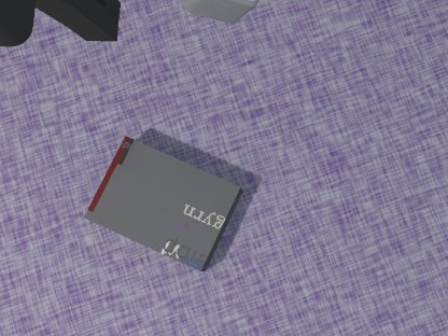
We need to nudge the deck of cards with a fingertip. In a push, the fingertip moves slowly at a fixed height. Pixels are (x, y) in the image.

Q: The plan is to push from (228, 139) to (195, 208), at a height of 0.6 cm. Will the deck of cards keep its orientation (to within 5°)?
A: No

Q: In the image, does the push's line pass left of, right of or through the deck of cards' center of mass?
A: Right of it

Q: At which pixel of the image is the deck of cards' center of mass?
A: (165, 203)

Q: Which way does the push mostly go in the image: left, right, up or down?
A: down
